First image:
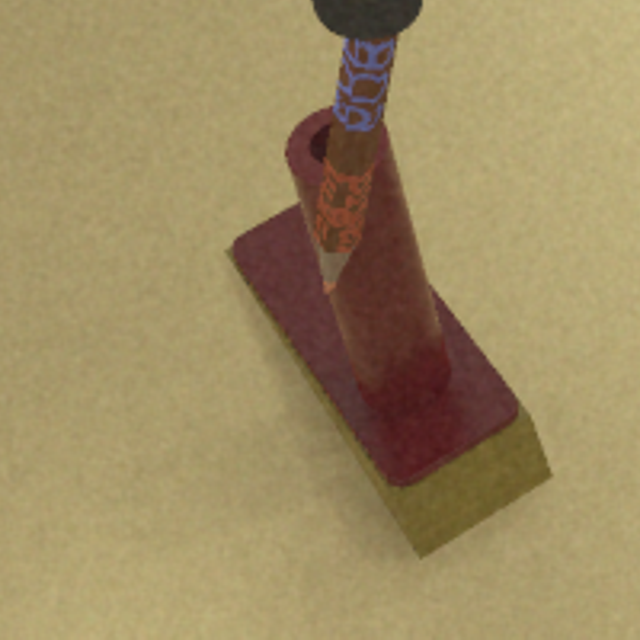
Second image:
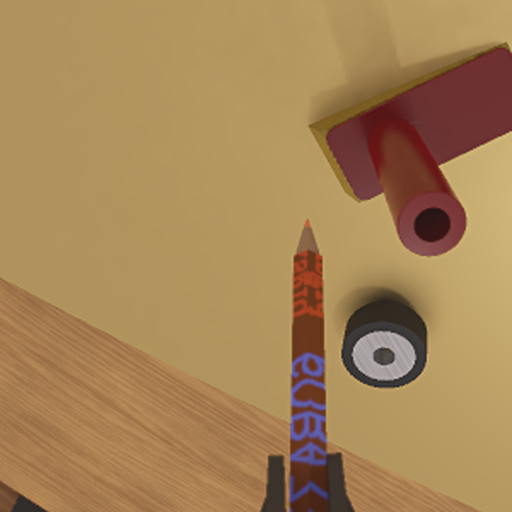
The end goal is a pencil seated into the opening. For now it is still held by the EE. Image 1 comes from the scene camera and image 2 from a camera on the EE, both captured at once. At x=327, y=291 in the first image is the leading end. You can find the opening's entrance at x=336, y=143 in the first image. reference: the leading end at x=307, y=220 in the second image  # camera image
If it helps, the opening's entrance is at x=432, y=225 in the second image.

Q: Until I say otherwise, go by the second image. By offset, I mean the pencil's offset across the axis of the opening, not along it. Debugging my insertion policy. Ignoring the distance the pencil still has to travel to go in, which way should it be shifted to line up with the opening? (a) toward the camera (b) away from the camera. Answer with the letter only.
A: b
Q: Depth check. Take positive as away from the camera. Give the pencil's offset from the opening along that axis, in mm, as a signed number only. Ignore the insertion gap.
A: -11.3
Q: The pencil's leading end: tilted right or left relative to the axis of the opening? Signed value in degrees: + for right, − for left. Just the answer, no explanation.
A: +6
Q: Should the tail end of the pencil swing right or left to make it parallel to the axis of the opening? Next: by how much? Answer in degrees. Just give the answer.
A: Right, 6°
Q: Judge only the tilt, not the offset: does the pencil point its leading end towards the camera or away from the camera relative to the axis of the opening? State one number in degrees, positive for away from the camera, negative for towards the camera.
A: -16
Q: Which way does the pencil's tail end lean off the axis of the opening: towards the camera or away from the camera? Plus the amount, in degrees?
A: Away, 16°
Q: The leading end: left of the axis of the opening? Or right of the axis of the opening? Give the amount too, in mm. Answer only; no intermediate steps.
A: Left, 31.9 mm
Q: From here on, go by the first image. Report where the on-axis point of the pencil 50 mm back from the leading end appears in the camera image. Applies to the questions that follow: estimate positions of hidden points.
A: x=359, y=106
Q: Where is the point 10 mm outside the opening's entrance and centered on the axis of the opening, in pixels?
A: x=326, y=108
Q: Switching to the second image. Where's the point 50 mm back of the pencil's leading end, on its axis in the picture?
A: x=308, y=370
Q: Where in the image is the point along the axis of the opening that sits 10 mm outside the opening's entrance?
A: x=439, y=240
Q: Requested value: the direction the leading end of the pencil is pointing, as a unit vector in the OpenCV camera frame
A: [0.01, -0.73, 0.68]
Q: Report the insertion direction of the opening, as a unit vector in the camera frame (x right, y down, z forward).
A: [-0.01, -0.51, 0.86]
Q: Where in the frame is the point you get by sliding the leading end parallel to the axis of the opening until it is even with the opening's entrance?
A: x=307, y=218
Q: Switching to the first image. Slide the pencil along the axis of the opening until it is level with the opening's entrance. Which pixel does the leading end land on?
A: x=328, y=294
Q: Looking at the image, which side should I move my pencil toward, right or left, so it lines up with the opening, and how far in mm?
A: Right, 9.2 mm
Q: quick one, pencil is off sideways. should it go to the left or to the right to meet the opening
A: to the right
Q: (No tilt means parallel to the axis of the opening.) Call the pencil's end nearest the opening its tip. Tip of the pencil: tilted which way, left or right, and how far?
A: 16° to the left
